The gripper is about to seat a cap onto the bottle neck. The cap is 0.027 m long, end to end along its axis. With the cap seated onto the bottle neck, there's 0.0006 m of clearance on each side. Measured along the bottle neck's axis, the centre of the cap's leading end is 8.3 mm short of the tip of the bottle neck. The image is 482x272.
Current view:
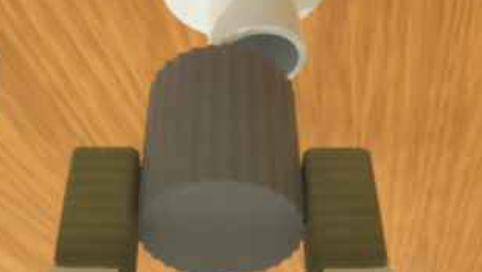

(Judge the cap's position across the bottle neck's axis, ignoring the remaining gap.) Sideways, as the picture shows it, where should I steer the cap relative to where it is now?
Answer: Further right

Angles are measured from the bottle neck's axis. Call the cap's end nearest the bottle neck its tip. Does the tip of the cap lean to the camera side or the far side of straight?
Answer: It leans to the far side, by 8°.

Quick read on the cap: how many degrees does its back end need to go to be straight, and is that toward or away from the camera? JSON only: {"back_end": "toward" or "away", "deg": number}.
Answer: {"back_end": "away", "deg": 8}

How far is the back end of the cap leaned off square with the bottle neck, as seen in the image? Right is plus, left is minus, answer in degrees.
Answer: -4°

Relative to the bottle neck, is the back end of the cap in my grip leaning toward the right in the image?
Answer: No

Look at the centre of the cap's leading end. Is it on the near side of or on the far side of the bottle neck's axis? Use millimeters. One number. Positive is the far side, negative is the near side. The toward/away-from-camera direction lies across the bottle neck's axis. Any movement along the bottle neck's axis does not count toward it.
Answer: -1.1

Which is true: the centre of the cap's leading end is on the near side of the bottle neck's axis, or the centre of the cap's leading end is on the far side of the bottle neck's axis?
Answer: Near side

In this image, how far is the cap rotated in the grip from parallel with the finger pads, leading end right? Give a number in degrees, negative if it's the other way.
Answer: 0
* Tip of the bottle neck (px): [259, 60]
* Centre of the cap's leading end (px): [221, 99]
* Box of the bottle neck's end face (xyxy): [210, 27, 307, 91]
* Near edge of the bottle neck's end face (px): [256, 27]
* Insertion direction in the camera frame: [-0.11, -0.84, 0.53]
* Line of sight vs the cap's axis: 44 degrees
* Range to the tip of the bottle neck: 12.6 cm
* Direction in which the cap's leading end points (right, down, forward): [-0.03, -0.76, 0.65]
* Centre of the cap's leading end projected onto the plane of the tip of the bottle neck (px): [217, 62]
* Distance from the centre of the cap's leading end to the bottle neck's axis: 7.3 mm
